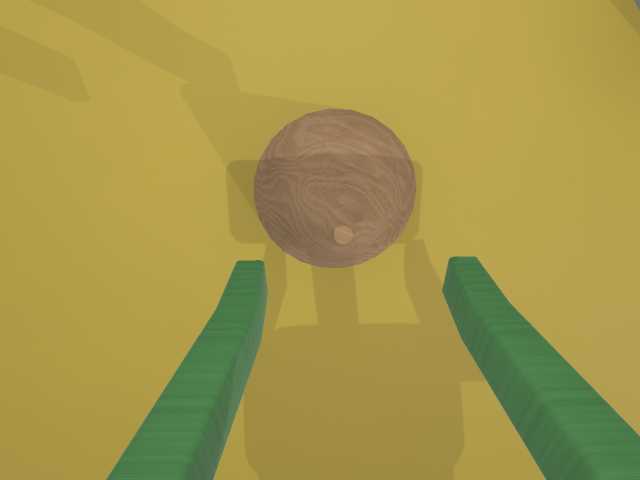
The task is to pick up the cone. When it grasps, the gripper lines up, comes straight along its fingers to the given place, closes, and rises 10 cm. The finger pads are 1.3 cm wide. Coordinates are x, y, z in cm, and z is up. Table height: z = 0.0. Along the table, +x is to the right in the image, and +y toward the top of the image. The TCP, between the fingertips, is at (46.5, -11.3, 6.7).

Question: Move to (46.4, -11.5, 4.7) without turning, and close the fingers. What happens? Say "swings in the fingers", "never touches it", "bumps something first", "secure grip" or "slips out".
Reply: slips out

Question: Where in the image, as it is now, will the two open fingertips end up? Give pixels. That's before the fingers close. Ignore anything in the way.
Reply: (272, 256) and (423, 253)
